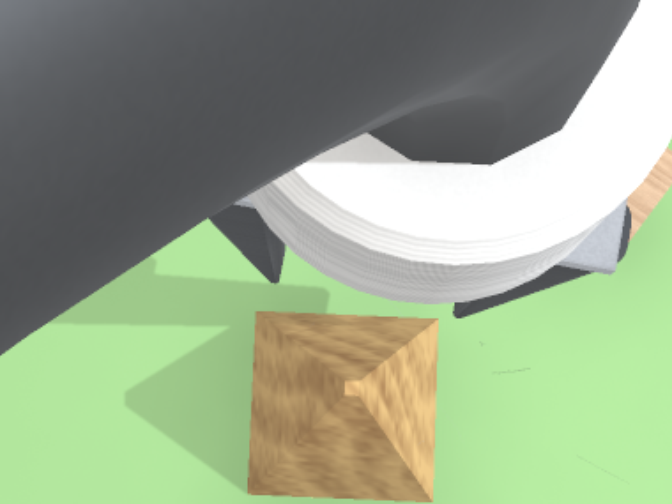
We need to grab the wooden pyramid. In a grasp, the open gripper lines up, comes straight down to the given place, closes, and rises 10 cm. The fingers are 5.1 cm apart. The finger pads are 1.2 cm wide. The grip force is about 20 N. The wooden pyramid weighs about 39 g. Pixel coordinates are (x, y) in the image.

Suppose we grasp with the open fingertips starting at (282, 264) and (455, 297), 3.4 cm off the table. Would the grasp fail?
Yes.
